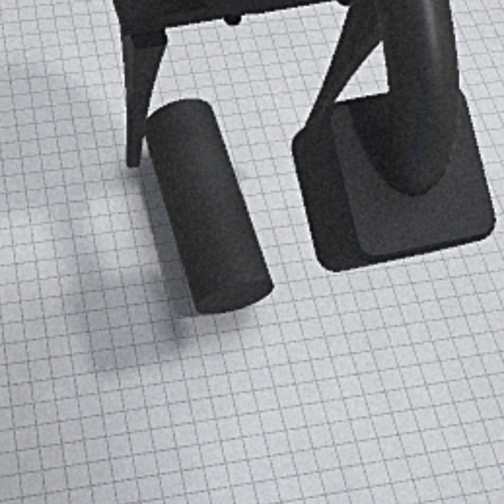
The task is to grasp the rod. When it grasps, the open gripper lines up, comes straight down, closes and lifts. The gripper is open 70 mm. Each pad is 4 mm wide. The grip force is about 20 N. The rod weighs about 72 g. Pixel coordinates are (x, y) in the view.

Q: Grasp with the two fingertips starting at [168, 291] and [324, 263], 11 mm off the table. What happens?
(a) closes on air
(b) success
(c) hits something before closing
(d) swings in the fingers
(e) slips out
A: b
